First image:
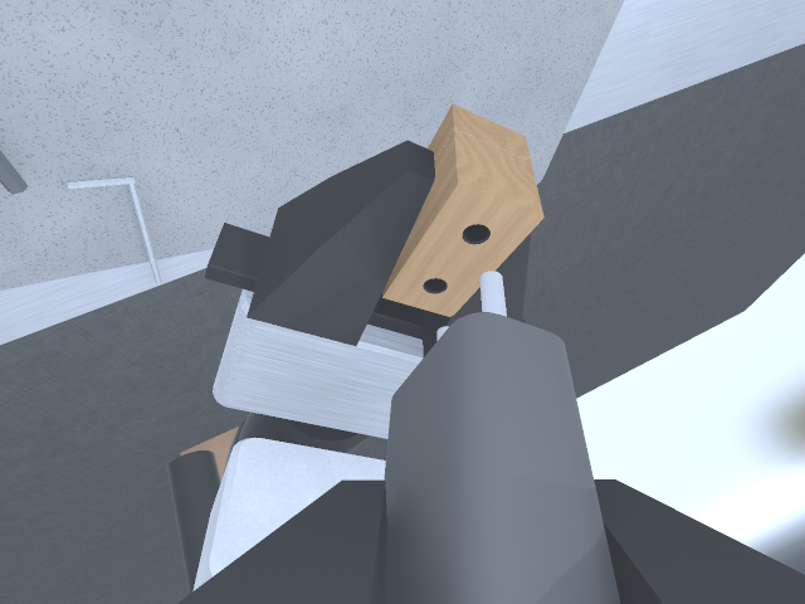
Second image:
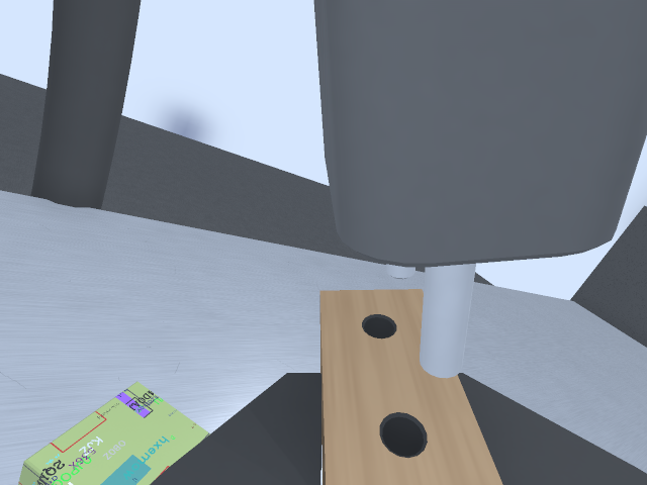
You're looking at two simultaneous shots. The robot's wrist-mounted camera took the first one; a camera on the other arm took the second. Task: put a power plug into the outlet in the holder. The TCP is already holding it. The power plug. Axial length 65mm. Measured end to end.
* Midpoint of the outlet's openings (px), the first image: [454, 262]
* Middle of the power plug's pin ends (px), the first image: [467, 305]
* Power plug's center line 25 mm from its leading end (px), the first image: [471, 412]
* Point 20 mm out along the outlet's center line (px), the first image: [458, 337]
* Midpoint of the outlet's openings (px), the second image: [389, 371]
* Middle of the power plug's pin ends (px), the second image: [416, 311]
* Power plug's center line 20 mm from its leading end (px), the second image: [425, 160]
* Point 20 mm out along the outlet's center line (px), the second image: [405, 257]
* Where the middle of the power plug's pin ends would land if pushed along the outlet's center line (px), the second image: [406, 370]
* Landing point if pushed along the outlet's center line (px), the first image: [464, 265]
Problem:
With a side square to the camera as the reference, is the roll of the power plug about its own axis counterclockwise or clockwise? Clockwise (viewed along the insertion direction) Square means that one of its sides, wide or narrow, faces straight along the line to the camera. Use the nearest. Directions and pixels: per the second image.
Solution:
Counterclockwise
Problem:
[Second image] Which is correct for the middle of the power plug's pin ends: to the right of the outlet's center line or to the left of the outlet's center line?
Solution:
Right
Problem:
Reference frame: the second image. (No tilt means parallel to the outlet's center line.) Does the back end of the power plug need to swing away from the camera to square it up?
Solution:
No
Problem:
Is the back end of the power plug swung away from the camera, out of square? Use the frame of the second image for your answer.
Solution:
Yes
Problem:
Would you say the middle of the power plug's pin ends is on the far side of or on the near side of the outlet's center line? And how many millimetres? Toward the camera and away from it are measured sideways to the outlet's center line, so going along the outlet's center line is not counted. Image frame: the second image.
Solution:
0.9 mm to the far side
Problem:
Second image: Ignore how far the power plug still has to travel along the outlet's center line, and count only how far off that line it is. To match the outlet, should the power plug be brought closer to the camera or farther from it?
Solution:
Closer
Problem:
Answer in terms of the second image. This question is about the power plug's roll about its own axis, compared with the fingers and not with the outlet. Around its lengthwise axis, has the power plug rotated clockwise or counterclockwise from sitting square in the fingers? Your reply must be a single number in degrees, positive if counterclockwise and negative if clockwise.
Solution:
-24
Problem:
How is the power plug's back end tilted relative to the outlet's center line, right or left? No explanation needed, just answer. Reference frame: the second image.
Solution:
Left
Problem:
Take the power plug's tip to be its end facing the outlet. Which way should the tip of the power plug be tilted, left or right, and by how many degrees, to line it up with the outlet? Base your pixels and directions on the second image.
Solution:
Left, 5 degrees
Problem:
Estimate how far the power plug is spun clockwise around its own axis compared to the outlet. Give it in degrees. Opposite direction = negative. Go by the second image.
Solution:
-1
